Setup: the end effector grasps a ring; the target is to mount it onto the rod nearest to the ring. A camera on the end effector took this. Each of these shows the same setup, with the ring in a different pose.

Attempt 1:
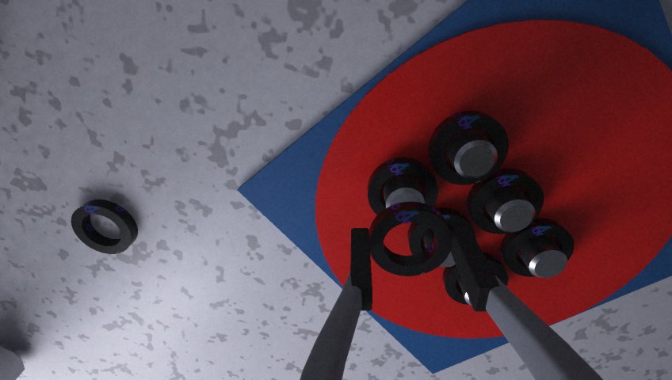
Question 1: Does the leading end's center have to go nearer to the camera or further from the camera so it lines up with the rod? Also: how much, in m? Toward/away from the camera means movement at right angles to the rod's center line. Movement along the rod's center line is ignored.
nearer, 0.0071 m
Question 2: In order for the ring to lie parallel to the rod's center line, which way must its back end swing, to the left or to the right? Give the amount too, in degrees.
0 deg
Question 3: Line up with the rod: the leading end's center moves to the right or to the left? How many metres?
right, 0.0021 m
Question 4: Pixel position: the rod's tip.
(405, 206)
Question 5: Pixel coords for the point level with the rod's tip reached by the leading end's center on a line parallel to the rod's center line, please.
(404, 218)
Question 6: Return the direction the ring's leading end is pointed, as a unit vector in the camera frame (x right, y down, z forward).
[0.07, -0.47, 0.88]

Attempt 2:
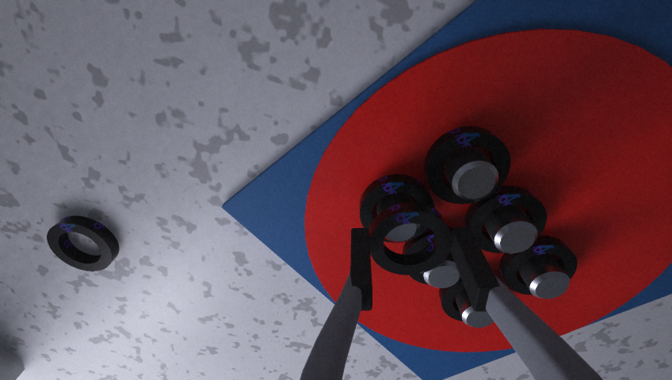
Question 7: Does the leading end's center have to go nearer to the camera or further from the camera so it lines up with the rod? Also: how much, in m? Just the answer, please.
nearer, 0.0044 m
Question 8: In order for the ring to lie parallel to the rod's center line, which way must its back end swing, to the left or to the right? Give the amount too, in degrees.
0 deg
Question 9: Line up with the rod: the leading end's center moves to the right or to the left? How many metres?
left, 0.0032 m
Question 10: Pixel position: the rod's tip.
(399, 228)
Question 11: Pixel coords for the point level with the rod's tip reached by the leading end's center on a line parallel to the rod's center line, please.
(407, 234)
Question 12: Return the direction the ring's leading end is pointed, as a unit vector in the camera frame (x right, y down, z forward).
[0.05, -0.51, 0.86]
